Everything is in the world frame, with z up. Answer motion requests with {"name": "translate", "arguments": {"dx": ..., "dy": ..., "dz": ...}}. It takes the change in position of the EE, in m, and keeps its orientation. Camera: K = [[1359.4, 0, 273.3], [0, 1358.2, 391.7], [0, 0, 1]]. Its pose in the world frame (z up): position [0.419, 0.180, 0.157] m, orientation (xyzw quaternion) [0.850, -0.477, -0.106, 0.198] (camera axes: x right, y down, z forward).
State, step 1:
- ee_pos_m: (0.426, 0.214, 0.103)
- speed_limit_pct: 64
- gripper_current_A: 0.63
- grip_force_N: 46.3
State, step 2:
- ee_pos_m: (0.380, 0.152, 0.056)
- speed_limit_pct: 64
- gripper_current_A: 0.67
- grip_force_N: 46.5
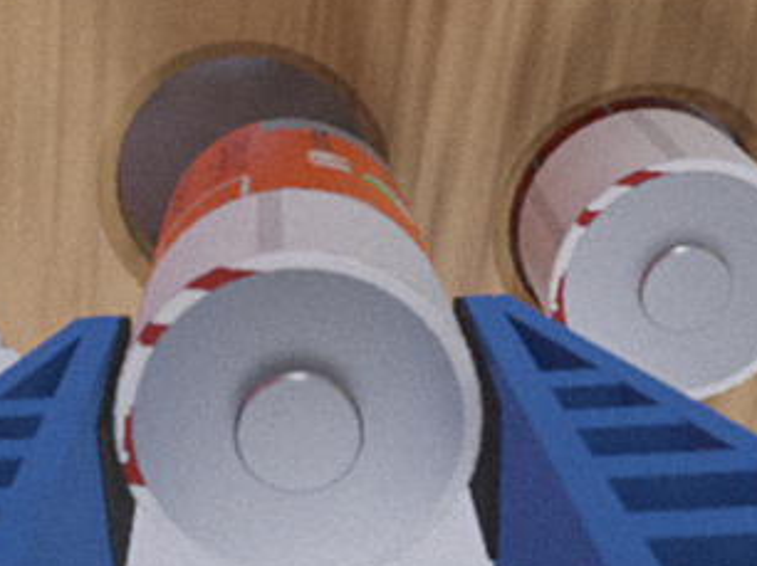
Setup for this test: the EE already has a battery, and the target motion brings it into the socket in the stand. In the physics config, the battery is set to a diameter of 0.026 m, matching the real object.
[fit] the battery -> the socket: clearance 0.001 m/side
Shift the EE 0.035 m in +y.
{"name": "translate", "arguments": {"dx": 0.000, "dy": 0.035, "dz": 0.000}}
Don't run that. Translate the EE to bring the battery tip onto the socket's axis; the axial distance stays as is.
{"name": "translate", "arguments": {"dx": 0.000, "dy": 0.006, "dz": 0.000}}
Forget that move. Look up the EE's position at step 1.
(0.426, 0.214, 0.103)
